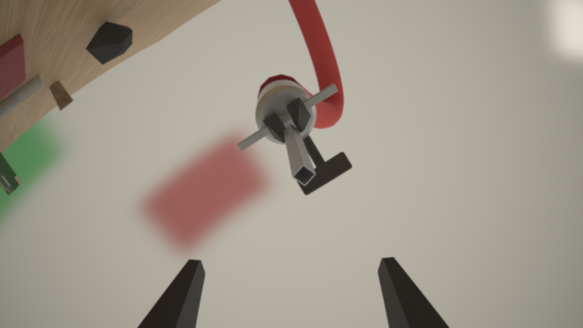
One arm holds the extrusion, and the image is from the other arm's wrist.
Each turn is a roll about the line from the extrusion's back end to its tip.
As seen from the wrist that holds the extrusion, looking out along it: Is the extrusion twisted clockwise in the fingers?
Yes
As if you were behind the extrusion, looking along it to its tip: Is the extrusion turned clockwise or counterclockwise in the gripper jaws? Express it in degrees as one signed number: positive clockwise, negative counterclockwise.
18.6
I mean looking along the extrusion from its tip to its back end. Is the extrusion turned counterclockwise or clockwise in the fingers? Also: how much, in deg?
Counterclockwise, 18.6 degrees
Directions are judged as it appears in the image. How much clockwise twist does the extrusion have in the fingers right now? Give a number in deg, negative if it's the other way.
-18.6
